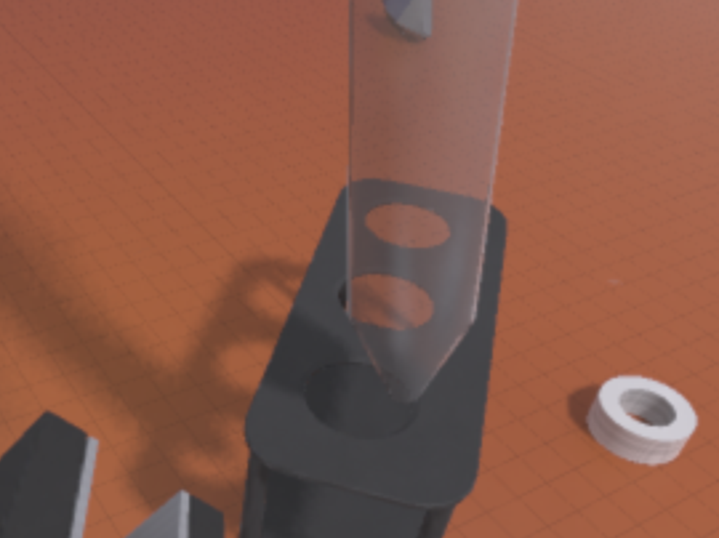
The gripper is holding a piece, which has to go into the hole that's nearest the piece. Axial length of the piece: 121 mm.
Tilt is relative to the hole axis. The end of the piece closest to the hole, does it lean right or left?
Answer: It leans right.
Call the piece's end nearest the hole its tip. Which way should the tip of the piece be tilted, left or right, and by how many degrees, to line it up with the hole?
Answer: Left, 9 degrees
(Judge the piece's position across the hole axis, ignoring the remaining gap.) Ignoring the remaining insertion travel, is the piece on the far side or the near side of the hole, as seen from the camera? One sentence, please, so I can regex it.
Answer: It is on the near side.
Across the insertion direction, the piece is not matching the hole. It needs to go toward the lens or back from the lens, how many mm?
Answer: Back from the lens, 5.8 mm.
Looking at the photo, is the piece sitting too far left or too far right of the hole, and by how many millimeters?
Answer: Too far right, 9.2 mm
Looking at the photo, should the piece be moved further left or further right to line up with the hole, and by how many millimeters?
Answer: Further left, 9.2 mm
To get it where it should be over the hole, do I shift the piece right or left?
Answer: left
